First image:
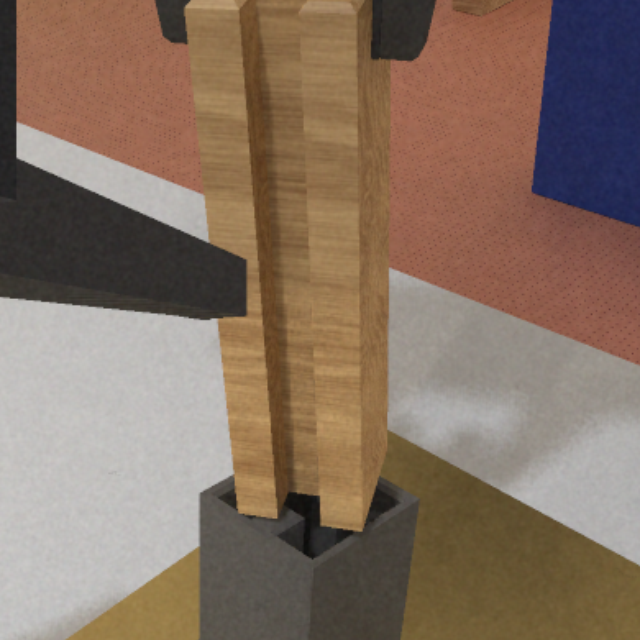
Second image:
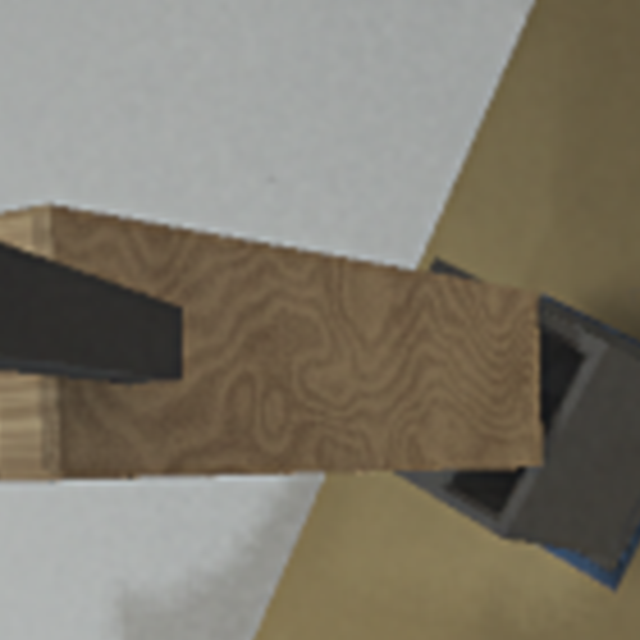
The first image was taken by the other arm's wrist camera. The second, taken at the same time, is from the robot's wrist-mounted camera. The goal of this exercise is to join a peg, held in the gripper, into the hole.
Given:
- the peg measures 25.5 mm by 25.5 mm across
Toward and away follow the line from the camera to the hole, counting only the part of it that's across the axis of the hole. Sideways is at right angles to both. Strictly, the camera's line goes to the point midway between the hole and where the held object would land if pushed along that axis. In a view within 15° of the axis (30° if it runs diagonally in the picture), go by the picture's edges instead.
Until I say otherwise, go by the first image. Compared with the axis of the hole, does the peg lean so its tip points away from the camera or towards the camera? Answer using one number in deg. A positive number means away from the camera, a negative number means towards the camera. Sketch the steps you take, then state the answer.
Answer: If it were straight, the peg would be seen about 54° from end-on
It's seen about 48° from end-on
Its back end leans 54 - 48 = 6° towards the camera, so its tip points away from the camera
Answer: +6
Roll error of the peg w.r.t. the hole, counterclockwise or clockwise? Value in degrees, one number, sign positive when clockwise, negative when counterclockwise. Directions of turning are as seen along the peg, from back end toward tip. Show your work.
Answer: Across its tip, its midline runs from (261, 477) to (369, 492)
Matched to the hole, that would run from (275, 460) to (356, 509)
So it's rolled about 29° counterclockwise
Answer: -29
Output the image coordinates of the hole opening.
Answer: (309, 496)
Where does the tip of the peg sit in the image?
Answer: (314, 484)
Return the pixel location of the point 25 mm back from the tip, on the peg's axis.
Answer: (310, 388)
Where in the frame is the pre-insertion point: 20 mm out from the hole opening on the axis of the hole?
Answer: (315, 415)
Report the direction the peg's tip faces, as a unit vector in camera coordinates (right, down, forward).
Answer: [0.06, 0.76, 0.64]
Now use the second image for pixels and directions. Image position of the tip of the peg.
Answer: (466, 384)
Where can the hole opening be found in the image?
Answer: (468, 395)
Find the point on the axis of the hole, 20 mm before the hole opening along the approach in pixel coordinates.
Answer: (409, 374)
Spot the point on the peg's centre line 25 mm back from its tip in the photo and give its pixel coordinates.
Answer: (379, 379)
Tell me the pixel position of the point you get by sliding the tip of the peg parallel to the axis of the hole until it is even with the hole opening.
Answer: (472, 386)
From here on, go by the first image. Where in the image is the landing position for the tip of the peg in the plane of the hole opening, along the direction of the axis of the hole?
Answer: (314, 493)
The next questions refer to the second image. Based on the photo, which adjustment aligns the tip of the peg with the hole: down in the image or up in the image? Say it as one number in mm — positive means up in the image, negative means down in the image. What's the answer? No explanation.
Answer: -1.4
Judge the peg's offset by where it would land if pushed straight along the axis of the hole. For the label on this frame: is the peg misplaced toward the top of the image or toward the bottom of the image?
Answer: Top
